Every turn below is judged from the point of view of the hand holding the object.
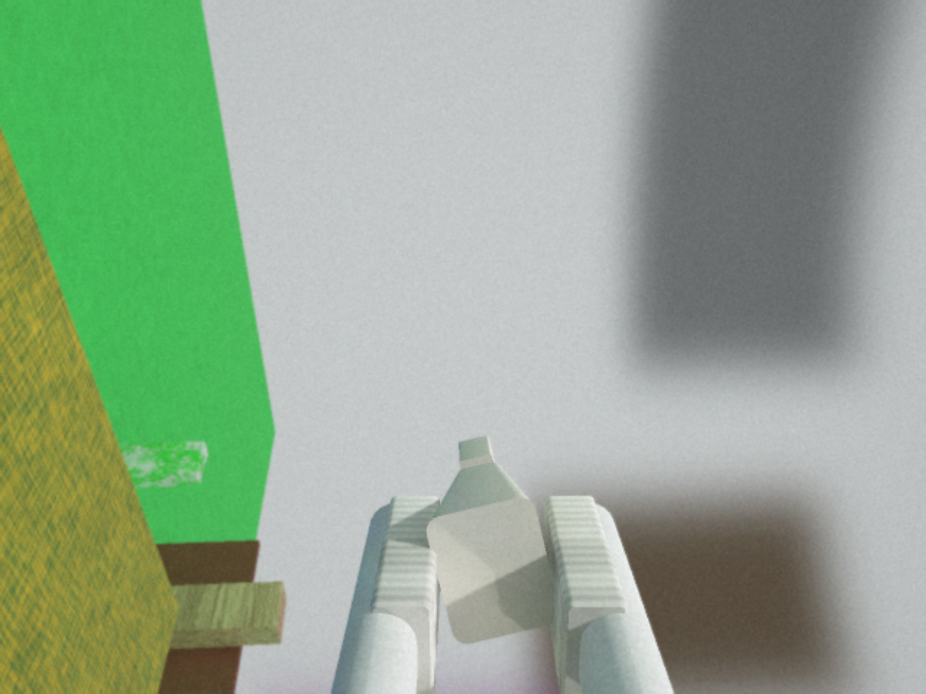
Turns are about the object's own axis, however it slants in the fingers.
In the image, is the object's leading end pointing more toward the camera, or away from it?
Away
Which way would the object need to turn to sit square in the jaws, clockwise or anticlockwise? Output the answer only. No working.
Clockwise
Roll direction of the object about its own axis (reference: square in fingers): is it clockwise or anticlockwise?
Anticlockwise
